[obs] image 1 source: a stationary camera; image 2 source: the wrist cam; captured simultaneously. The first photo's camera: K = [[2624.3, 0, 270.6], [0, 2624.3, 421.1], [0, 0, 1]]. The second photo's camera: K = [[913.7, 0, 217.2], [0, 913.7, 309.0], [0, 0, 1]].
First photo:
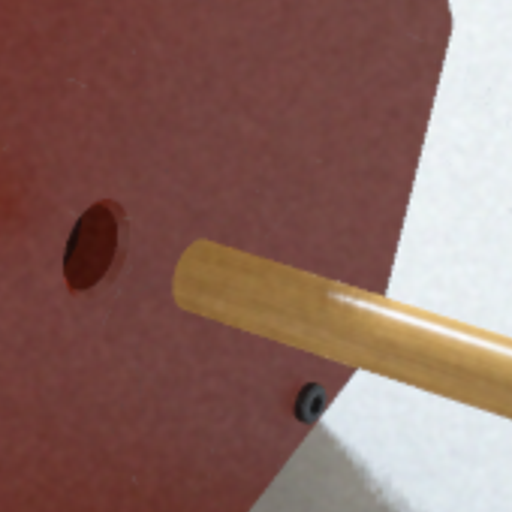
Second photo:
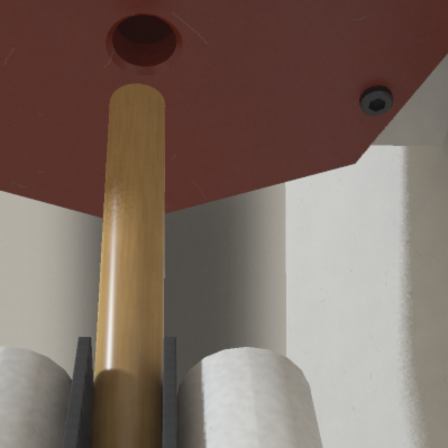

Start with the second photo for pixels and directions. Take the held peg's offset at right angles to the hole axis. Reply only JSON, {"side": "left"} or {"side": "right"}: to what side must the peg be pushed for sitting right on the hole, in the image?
{"side": "right"}
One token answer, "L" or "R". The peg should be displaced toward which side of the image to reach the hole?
R
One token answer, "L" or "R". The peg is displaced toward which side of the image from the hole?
L
